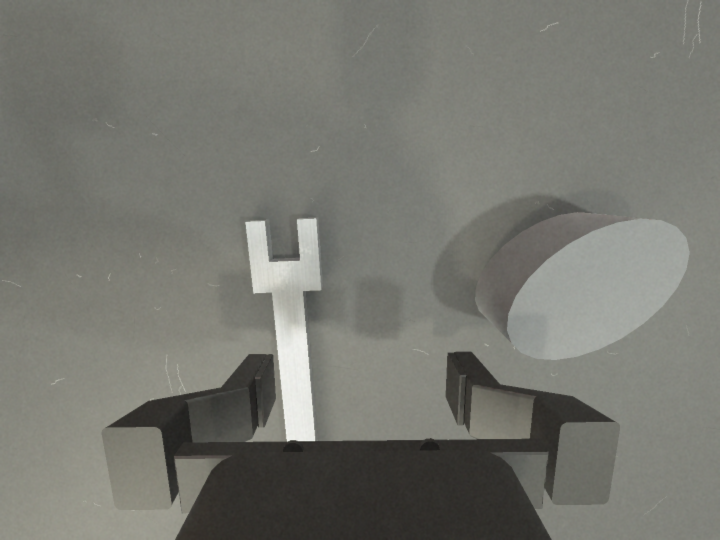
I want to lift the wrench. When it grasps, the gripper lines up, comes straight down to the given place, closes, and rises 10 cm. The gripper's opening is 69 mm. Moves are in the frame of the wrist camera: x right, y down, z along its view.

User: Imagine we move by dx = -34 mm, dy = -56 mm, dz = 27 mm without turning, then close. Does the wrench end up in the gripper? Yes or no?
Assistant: Yes
